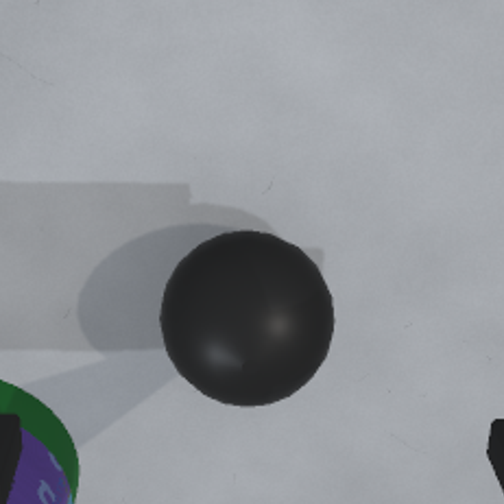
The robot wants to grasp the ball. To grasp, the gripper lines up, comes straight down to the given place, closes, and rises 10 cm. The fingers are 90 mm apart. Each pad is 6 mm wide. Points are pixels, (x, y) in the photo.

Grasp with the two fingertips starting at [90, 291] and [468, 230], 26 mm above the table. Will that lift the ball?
No
